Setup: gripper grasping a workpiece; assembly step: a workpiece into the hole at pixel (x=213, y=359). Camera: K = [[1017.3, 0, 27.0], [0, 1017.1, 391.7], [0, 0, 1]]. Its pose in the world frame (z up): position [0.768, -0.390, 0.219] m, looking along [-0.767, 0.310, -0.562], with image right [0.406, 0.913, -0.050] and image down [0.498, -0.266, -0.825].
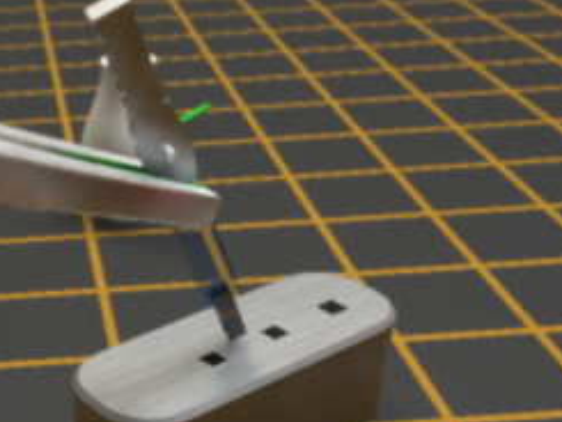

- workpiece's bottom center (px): [235, 331]
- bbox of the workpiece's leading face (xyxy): [222, 321, 247, 342]
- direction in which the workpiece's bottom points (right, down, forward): [0.39, 0.57, 0.73]
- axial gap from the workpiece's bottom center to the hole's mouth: 0.002 m
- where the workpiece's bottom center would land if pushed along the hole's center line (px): [234, 341]
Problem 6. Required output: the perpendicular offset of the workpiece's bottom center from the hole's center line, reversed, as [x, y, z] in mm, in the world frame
[3.4, -7.0, 0.0]
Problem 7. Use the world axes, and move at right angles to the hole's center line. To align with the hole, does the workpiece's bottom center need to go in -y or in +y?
-y
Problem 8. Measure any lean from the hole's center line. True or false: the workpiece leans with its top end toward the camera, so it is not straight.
True
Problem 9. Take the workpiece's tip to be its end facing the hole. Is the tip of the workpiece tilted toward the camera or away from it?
away
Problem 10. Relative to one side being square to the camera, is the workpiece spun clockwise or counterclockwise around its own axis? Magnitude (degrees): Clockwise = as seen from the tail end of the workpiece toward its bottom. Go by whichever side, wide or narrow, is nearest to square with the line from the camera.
Can't tell exactly from this view: probably between 17 degrees clockwise and 35 degrees counterclockwise. A closer look or another angle would help.
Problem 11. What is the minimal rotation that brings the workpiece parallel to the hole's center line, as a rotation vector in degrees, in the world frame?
[-25, -7, 0]
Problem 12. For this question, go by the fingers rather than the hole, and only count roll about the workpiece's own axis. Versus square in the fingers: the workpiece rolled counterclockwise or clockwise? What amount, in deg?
Can't tell exactly from this view: somewhere between 30 degrees clockwise and 22 degrees counterclockwise. I'd look again from closer, or from another side.
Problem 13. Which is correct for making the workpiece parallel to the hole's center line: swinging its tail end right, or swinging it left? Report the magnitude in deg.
right, 16 degrees
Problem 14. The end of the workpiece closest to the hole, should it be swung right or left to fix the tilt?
It should be swung left.
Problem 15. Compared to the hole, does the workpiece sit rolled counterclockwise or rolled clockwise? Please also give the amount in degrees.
Hard to tell from this view: probably between 32 degrees clockwise and 20 degrees counterclockwise. I'd look again from closer, or from another side.
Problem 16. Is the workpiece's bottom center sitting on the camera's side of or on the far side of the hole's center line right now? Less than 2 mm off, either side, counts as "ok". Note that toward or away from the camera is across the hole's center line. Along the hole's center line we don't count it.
far side
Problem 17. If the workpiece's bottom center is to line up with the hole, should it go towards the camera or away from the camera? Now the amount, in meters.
towards, 0.007 m
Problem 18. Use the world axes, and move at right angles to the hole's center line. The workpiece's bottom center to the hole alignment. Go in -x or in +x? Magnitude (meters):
+x, 0.003 m
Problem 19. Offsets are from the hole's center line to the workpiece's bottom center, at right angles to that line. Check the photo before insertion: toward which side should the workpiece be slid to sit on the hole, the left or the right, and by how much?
The left, 4 mm
